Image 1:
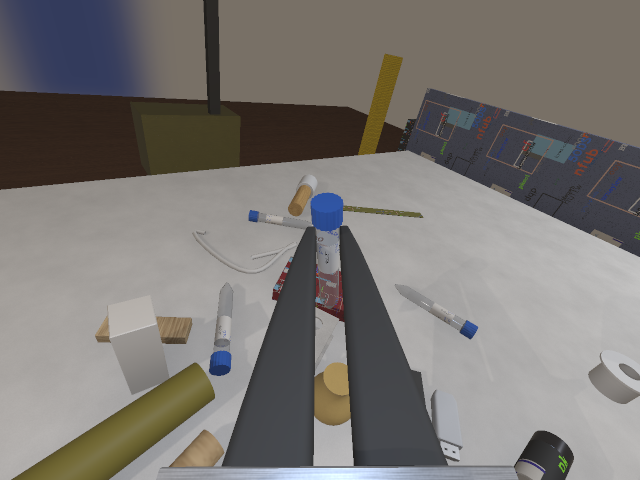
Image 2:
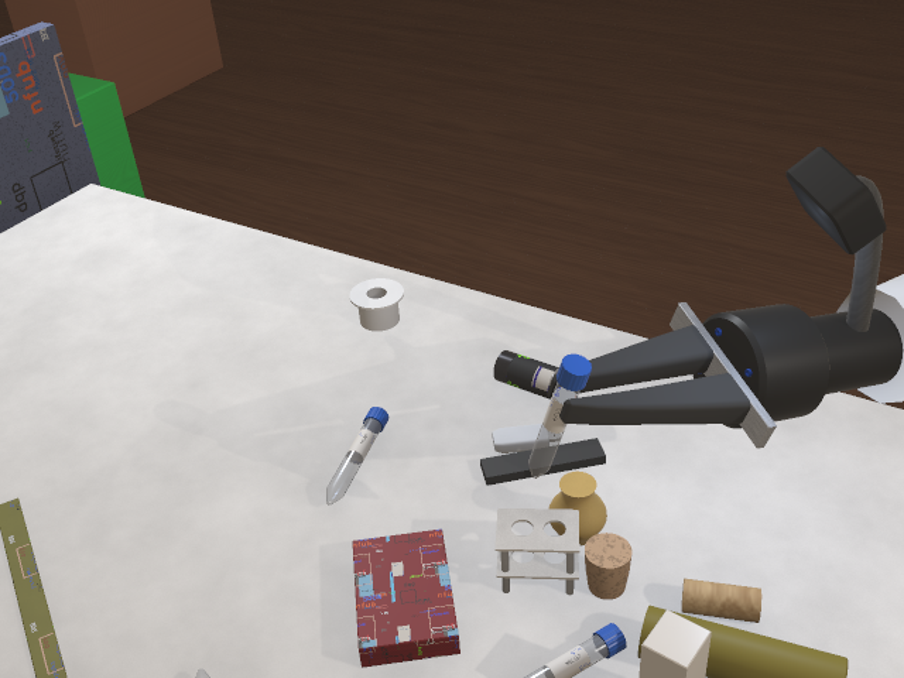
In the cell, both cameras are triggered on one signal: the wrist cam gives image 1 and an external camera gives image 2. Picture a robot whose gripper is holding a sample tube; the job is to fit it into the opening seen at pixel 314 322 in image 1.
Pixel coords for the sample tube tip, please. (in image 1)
(329, 307)
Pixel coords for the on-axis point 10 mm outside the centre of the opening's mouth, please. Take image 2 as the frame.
(521, 516)
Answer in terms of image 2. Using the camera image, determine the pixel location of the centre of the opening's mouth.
(522, 527)
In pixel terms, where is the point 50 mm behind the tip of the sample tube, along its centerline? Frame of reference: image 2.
(554, 423)
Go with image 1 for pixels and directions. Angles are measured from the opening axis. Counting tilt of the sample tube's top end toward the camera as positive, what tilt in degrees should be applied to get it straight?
-12°
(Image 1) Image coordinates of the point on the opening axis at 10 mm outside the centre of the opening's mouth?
(316, 315)
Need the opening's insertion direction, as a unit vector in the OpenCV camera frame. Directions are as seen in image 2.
[0.06, 0.81, 0.58]
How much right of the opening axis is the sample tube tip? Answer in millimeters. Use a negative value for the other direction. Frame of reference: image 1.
+8
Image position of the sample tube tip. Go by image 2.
(534, 476)
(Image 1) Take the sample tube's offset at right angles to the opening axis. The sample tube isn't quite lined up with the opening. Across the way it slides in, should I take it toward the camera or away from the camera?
away
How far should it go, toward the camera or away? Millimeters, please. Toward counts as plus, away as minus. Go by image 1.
-10 mm
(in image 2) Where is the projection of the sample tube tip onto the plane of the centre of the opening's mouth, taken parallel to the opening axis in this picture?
(535, 516)
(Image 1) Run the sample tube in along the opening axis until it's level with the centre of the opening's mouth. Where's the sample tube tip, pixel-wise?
(321, 335)
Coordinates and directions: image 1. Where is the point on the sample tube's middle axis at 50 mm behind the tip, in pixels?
(328, 264)
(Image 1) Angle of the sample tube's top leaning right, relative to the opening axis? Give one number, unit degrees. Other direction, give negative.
-10
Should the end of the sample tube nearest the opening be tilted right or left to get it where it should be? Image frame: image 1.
left
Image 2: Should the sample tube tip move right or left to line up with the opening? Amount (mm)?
Left, 8 mm
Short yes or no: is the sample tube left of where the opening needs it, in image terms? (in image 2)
No
